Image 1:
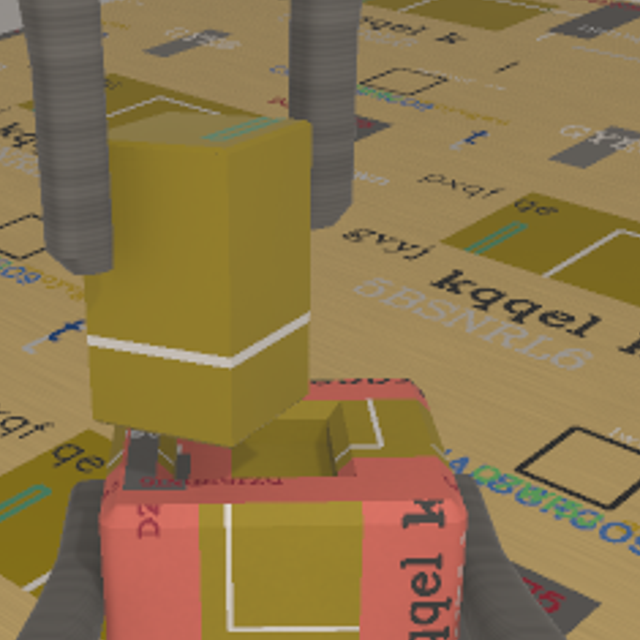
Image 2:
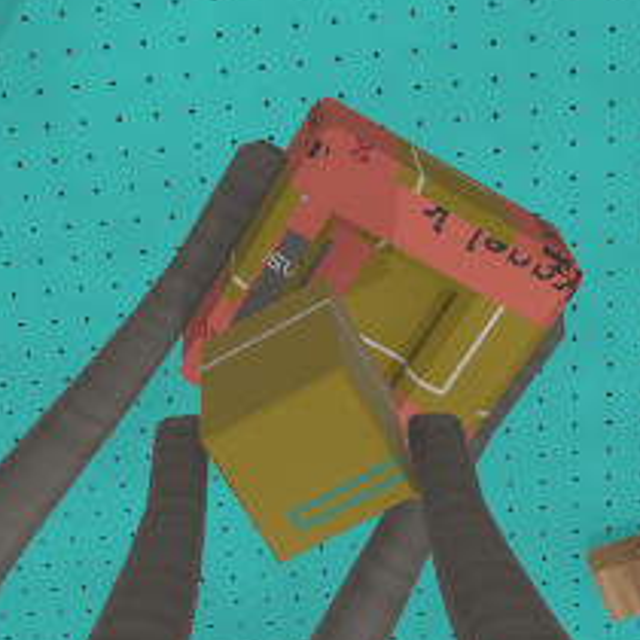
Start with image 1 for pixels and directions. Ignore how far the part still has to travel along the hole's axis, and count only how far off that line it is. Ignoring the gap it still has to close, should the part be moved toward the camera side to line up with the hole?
No
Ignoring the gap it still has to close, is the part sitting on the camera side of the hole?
Yes
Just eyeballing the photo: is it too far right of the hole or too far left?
It's too far left.
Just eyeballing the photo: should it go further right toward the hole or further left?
It should go further right.
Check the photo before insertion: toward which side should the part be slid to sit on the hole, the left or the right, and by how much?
The right, 5.3 mm
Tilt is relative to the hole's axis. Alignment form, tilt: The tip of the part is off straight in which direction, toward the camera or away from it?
The tip is off straight by 2° toward the camera.
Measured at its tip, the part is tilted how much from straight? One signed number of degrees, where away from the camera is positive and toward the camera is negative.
-2°
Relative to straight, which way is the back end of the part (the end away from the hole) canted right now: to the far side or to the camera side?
Far side
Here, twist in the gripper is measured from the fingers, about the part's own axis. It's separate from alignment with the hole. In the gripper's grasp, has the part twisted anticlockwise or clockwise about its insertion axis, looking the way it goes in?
Anticlockwise
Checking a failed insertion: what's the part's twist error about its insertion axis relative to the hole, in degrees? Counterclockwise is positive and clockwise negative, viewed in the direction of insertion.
-30°
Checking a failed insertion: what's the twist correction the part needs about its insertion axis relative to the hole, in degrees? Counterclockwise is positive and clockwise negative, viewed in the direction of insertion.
30°
